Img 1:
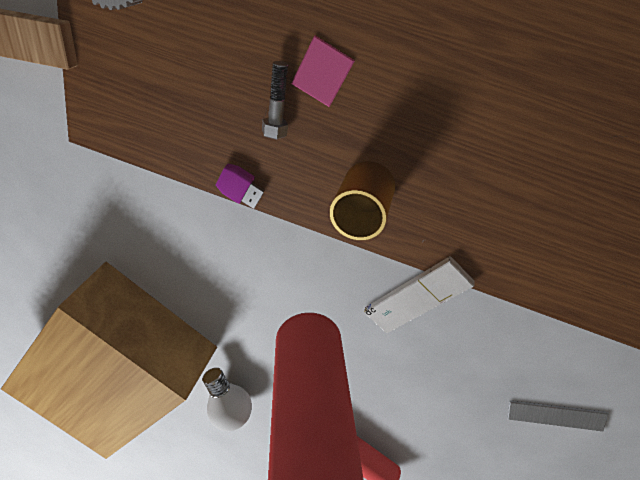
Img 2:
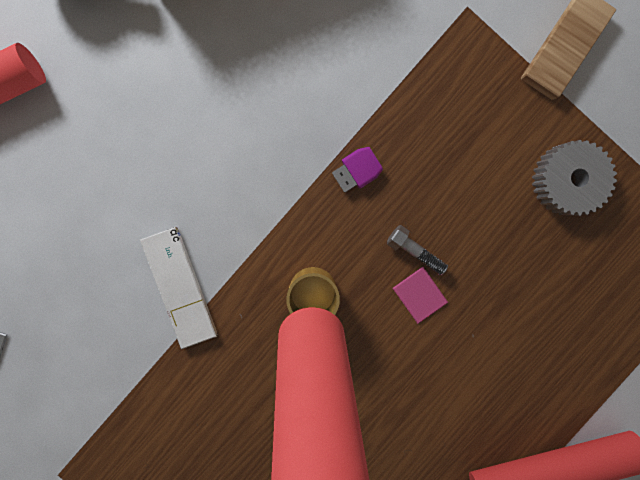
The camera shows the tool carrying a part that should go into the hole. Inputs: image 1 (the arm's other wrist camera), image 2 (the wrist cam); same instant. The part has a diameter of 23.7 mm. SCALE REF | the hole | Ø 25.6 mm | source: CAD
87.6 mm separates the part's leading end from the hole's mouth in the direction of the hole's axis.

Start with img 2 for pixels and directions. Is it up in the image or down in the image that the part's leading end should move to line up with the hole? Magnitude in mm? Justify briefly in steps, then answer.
Tip at (311,336), hole at (313,299)
Gap along the axis ≈ 87.6 mm
Pushed straight in, it lands at (311,297)
Its miss has a component of 1.9 px up in the image
Scale that way ≈ 1.84 px/mm
Offset = 1.9 / 1.84 = 1.0 mm
Answer: 1.0 mm down

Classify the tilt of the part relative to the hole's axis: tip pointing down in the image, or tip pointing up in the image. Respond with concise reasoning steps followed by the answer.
Tip at (311,336)
50 mm back along its center line: (318,443)
If it were straight, that would be at (311,381)
The difference has a component of 66.8 px down in the image
At about 3.76 px/mm, that's 66.8 / 3.76 = 17.8 mm
Its back end leans asin(17.8 / 50) = 21° that way, so its tip points up in the image
Answer: Up
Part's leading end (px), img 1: (308,340)
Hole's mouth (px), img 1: (357,216)
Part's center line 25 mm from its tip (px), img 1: (310,386)
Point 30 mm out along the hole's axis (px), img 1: (344,249)
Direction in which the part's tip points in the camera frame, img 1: [-0.05, -0.40, 0.92]
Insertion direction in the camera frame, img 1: [0.25, -0.55, 0.80]
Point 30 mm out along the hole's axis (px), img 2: (313,309)
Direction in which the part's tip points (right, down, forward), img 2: [-0.05, -0.40, 0.92]
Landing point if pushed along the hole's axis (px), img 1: (356,217)
